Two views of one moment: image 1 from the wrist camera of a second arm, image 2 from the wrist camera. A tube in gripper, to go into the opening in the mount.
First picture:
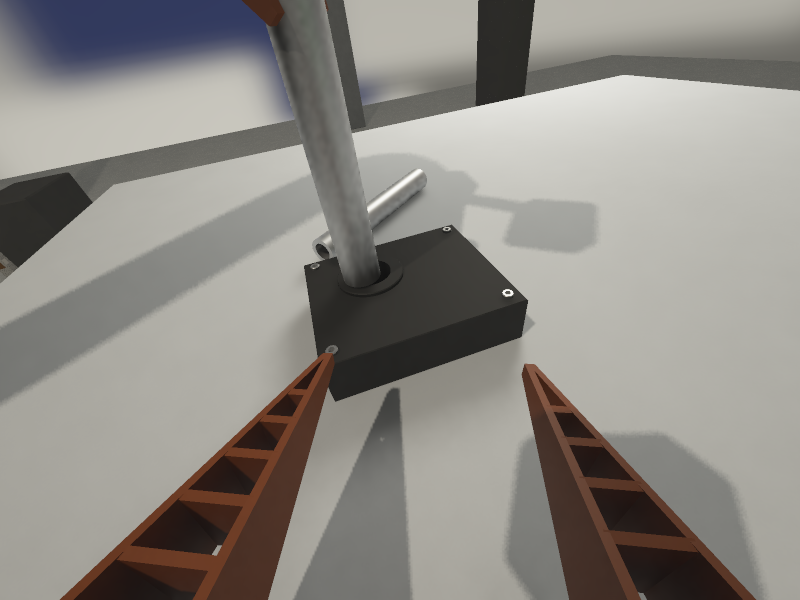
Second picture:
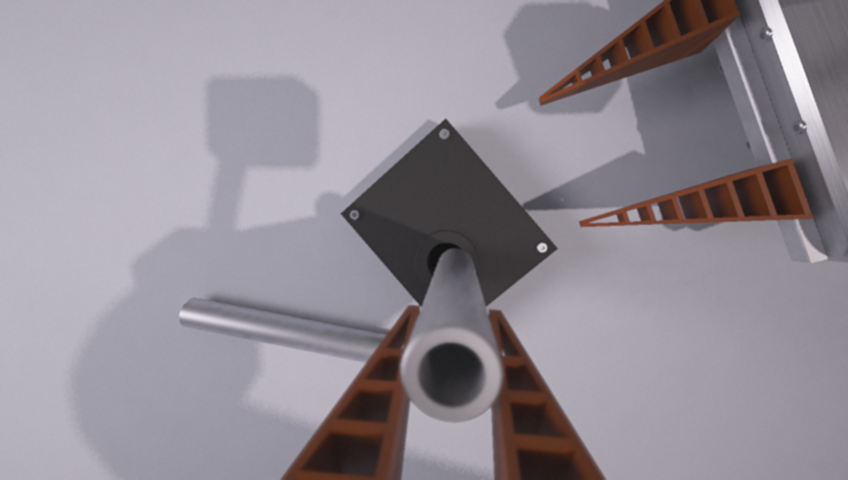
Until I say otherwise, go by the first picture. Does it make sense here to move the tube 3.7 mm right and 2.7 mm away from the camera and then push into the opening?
Yes. It's already straight, so go ahead.
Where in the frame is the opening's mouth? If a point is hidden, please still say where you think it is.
[369, 272]
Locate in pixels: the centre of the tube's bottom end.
[362, 275]
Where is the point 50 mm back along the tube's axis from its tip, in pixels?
[332, 159]
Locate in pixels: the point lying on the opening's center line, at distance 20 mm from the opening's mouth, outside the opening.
[360, 233]
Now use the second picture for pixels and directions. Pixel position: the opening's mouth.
[446, 262]
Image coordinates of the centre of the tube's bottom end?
[455, 265]
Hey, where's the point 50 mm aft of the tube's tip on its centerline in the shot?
[454, 287]
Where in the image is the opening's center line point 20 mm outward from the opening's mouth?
[445, 269]
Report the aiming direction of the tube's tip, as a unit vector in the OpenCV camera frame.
[0.09, -0.08, 0.99]
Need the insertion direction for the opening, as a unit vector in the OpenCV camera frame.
[0.09, -0.08, 0.99]
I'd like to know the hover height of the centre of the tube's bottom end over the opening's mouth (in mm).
1.1 mm
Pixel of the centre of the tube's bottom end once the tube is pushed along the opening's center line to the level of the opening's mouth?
[455, 265]
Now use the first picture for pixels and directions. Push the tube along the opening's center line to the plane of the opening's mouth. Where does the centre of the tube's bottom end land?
[362, 277]
